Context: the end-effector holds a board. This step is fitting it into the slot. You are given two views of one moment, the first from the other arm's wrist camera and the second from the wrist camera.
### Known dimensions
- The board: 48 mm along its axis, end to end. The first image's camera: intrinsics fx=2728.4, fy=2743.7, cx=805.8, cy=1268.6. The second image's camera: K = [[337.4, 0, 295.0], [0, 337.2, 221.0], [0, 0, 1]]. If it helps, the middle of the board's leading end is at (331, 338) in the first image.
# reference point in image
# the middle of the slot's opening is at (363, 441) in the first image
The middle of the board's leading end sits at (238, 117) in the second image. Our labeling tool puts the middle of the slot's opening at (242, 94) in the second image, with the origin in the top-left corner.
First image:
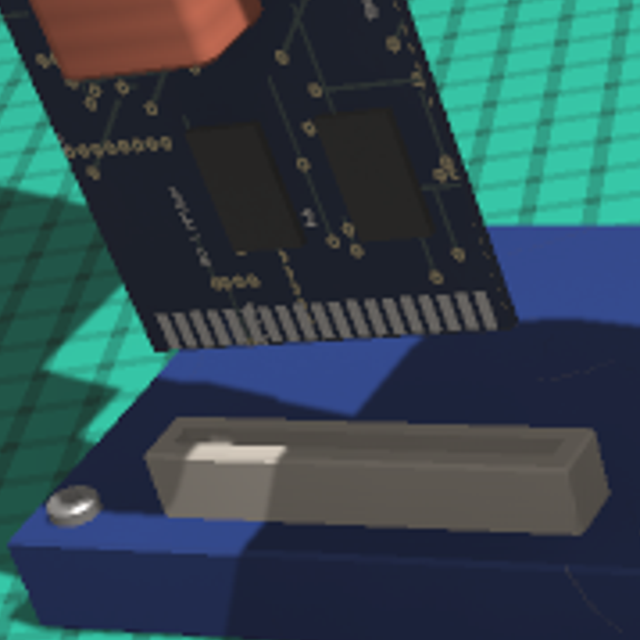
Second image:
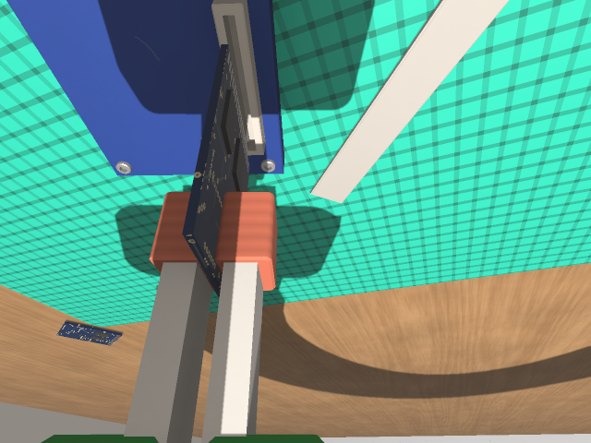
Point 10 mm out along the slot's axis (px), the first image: (334, 346)
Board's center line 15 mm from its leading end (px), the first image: (270, 186)
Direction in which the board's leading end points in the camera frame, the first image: [0.25, 0.68, 0.69]
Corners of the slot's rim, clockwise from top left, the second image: (222, 15), (234, 15), (256, 150), (247, 150)
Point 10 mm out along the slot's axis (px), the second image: (238, 115)
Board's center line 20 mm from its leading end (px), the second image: (230, 174)
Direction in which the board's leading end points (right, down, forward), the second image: [0.00, -0.85, 0.53]
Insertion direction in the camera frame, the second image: [0.02, -0.79, 0.61]
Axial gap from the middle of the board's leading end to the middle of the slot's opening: 10.9 mm
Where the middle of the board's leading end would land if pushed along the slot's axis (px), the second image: (242, 94)
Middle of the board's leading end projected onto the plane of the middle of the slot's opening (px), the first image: (362, 441)
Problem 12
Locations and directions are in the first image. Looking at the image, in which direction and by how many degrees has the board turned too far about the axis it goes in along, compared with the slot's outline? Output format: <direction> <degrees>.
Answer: clockwise 2
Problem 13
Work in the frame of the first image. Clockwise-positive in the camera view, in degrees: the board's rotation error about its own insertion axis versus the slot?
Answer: 2°
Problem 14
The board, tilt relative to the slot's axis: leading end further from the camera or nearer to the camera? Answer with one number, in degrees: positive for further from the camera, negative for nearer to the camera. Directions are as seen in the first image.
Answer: -2
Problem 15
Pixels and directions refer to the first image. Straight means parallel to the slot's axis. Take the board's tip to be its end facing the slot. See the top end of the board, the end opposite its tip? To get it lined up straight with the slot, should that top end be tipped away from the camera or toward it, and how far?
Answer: Toward the camera, 2 degrees.
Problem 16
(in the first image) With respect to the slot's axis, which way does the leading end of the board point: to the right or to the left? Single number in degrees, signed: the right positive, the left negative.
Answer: 5
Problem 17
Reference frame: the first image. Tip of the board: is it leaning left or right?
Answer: Right.
